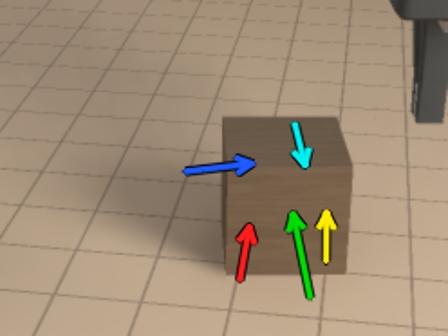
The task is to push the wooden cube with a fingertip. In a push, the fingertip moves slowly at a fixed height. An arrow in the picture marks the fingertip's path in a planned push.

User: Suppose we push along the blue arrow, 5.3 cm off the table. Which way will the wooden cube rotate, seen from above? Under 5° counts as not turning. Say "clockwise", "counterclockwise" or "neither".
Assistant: neither
